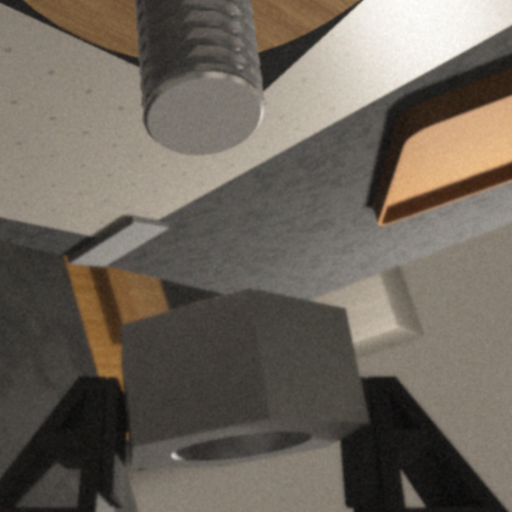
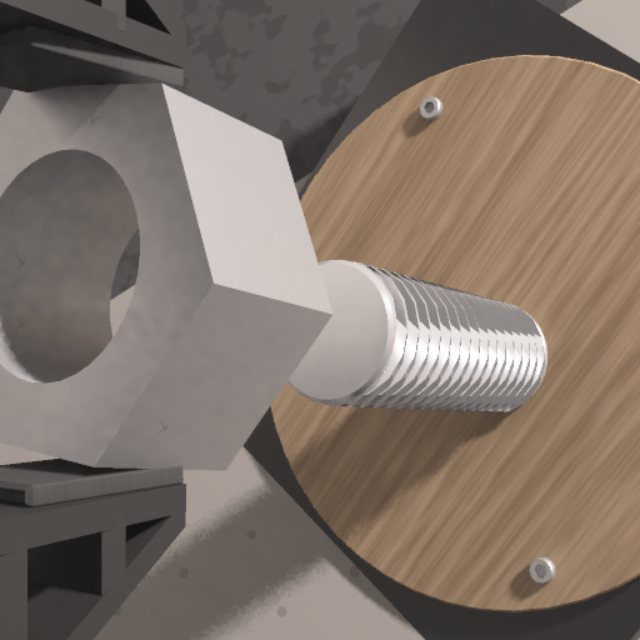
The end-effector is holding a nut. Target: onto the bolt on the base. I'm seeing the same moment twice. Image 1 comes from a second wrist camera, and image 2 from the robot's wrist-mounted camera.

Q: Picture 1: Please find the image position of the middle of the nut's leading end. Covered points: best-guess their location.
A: (225, 338)
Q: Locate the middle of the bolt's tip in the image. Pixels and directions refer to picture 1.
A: (204, 119)
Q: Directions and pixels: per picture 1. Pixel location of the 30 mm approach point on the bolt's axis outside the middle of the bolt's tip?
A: (218, 262)
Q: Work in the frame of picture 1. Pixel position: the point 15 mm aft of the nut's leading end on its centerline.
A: (237, 417)
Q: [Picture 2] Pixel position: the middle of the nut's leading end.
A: (183, 296)
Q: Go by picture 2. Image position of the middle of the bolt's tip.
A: (328, 331)
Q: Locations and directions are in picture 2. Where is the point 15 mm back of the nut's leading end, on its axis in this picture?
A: (91, 274)
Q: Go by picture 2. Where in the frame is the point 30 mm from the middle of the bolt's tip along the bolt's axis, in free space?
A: (205, 311)
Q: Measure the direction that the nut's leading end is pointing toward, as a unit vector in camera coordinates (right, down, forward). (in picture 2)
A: [0.53, 0.12, 0.84]
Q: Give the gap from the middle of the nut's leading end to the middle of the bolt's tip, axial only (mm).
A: 42
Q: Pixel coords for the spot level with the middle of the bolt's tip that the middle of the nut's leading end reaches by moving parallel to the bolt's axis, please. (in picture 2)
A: (365, 327)
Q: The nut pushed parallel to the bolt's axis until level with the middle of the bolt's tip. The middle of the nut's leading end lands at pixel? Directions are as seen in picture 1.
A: (206, 142)
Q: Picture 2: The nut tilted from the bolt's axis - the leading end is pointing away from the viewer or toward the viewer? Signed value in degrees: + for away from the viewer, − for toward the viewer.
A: -1
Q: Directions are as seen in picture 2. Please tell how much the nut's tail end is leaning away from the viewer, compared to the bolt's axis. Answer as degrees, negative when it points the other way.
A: +1
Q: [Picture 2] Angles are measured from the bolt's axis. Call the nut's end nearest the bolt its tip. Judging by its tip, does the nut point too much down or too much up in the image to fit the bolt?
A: down
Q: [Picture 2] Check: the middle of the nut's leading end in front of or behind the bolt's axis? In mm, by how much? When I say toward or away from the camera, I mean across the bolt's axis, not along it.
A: 7 mm in front
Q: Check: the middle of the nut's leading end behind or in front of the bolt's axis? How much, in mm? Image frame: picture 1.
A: 7 mm behind
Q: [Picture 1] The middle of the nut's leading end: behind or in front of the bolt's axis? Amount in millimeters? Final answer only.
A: 7 mm behind
